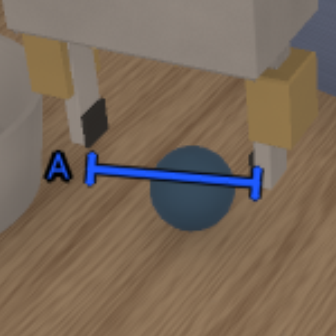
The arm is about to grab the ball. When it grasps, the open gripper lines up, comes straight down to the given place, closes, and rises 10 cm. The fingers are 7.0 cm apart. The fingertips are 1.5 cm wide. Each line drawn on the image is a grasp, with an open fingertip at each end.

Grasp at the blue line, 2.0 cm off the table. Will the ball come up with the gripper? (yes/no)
yes
